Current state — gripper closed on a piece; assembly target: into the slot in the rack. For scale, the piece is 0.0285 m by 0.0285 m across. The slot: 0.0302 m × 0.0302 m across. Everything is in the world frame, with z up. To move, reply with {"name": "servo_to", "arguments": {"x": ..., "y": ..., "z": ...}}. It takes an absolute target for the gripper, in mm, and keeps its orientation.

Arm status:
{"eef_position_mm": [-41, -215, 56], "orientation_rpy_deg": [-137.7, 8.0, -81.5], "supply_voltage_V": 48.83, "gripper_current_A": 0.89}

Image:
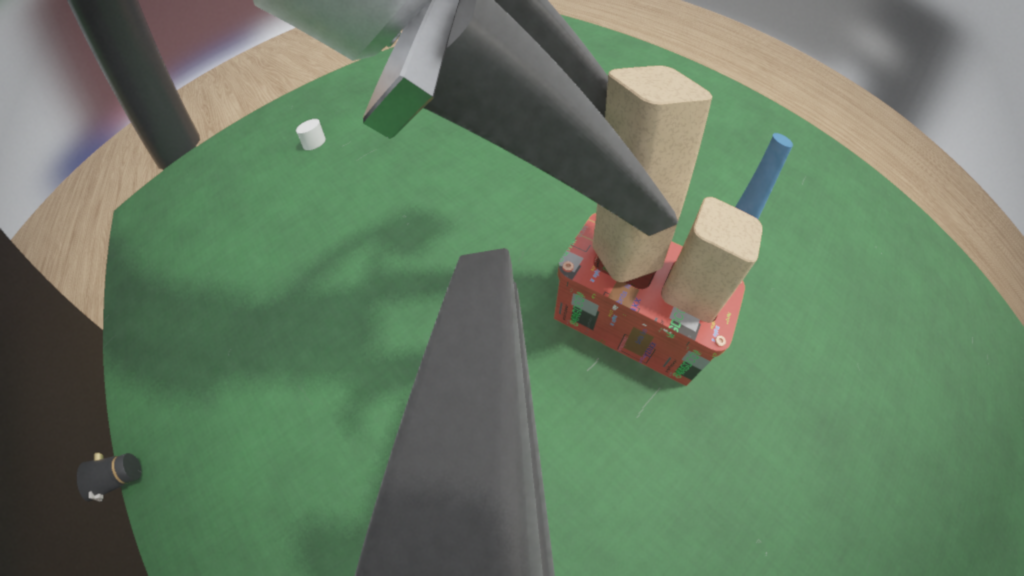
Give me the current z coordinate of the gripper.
56

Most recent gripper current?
0.89 A

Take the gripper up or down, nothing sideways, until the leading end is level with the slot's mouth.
{"name": "servo_to", "arguments": {"x": -41, "y": -215, "z": 52}}
